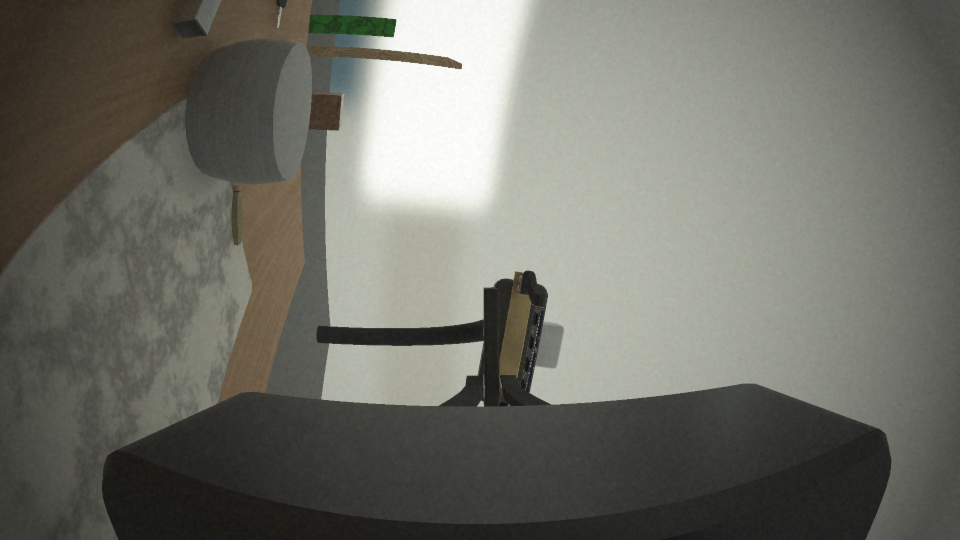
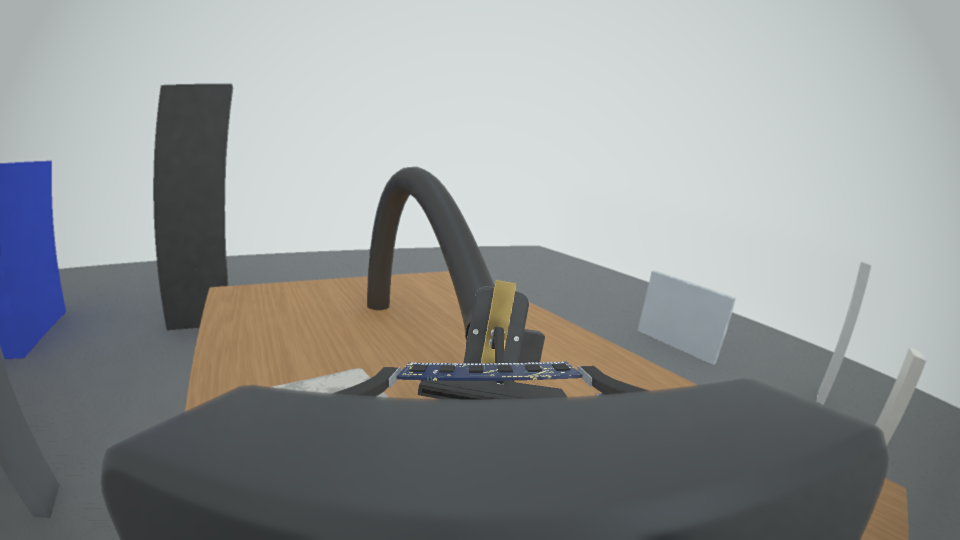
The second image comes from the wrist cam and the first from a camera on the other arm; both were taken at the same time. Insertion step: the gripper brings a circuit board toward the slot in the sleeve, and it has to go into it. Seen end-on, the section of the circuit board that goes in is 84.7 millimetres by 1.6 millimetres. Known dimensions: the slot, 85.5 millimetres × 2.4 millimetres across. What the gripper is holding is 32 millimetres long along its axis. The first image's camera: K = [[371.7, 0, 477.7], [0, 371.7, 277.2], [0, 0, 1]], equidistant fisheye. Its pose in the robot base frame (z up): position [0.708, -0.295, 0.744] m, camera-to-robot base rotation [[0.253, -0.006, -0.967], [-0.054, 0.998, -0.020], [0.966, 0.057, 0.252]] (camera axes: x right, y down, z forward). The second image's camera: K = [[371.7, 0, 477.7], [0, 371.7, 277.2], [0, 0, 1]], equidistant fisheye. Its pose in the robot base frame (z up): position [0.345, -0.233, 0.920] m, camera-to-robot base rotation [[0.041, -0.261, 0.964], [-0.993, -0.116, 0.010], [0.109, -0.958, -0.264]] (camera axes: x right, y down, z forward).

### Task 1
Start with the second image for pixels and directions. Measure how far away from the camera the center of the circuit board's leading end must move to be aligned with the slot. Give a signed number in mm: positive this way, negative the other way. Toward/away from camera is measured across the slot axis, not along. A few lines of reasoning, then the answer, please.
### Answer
The second image: leading end at (488, 364), slot at (498, 403)
The first image: leading end at (528, 383), slot at (489, 369)
Let g be the gap along the axis, d the offset away from the second image's camera, and s the offset to the right in the second image
s ≈ -2.6 mm
In the second image it looks -21.5 mm out along the axis: 0.34 g + 0.94 d + 0.02 s = -21.5
In the first image it looks 21.0 mm across the axis (right is positive): -0.92 d + 0.4 s = 21.0
Solving: g = 3.2 mm, d = -24.0 mm
Answer: +24.0

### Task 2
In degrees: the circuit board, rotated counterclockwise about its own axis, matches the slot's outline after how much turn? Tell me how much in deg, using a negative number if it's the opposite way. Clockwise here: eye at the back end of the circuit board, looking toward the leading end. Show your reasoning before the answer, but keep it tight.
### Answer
Across its leading end, its midline runs from (412, 363) to (562, 363)
Matched to the slot, that would run from (413, 351) to (561, 375)
So it's rolled about 10° counterclockwise
Answer: -10

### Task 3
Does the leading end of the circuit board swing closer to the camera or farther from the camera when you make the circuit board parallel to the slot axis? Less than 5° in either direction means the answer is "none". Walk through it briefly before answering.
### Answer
Leading end at (488, 364)
30 mm back along its center line: (490, 378)
If it were straight, that would be at (489, 380)
The difference has a component of 1.9 px closer to the camera
At about 2.1 px/mm, that's 1.9 / 2.1 = 0.9 mm
Its back end leans asin(0.9 / 30) = 2° that way, so its leading end points farther from the camera
Answer: none

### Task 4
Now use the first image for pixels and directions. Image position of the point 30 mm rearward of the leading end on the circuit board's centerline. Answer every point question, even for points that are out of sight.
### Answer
(524, 371)

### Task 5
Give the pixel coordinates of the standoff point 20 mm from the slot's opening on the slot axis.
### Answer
(488, 361)

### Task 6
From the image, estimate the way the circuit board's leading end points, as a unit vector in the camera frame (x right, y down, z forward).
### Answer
[-0.04, -0.01, -1.00]

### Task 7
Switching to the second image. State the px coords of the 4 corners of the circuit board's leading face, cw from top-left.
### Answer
(412, 362), (562, 361), (562, 364), (412, 365)

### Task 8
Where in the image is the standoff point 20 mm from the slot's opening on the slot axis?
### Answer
(500, 417)

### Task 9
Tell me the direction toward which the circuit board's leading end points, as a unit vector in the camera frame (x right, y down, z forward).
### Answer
[0.00, 0.02, 1.00]

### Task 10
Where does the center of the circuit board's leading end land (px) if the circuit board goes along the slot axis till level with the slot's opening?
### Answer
(487, 363)

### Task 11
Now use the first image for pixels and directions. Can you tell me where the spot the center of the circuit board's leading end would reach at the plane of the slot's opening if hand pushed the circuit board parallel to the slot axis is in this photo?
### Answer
(529, 385)
